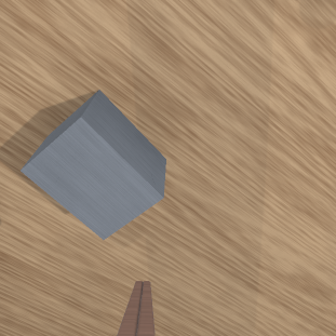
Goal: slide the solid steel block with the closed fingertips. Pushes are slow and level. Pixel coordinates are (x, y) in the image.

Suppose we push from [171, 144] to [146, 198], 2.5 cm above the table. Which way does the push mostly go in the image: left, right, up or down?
down

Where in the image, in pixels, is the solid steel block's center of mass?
[101, 164]

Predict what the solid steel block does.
It slides, and turns clockwise by about 30° (seen from above).
